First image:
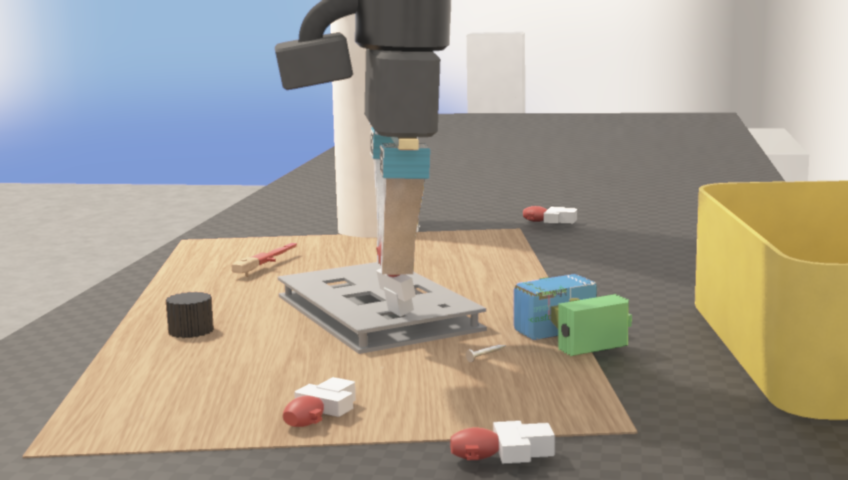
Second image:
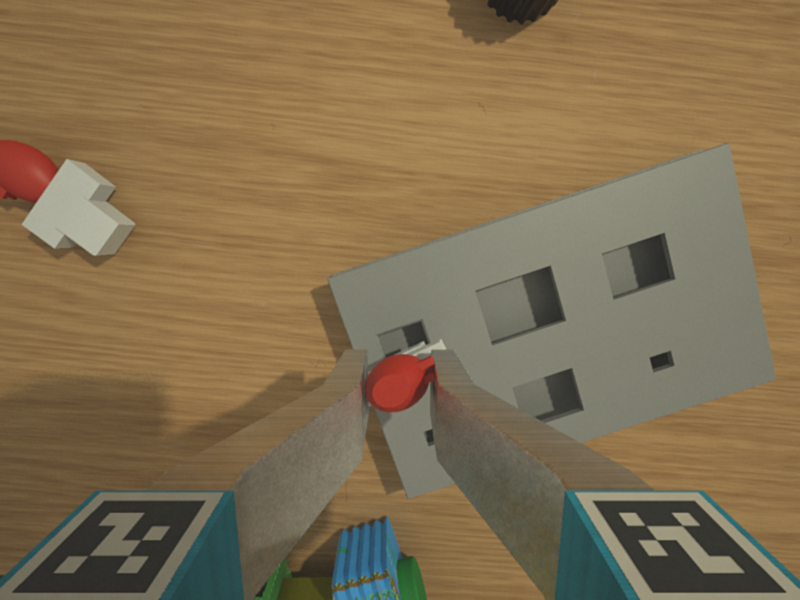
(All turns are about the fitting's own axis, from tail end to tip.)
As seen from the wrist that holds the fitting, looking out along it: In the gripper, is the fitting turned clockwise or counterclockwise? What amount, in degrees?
counterclockwise, 26°
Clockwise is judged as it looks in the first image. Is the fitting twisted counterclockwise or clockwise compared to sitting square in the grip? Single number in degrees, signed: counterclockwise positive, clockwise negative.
26
